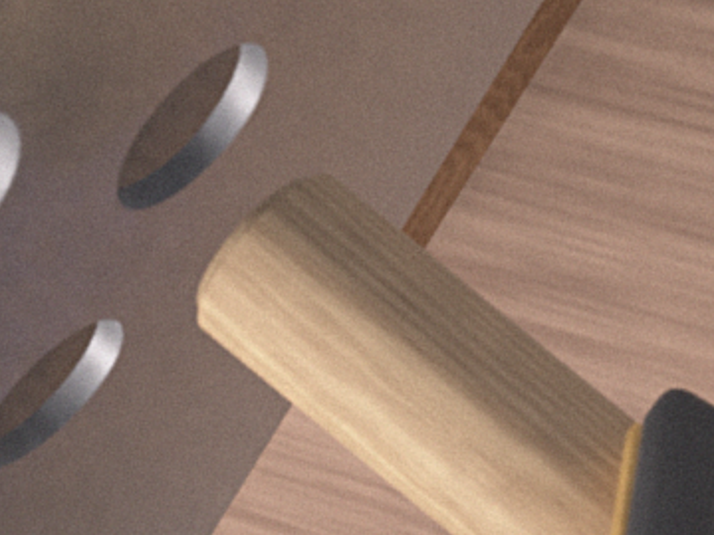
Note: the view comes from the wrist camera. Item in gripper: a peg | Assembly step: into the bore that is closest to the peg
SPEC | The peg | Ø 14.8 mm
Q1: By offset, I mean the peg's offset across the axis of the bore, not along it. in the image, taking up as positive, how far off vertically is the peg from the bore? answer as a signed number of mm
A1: -3.6 mm
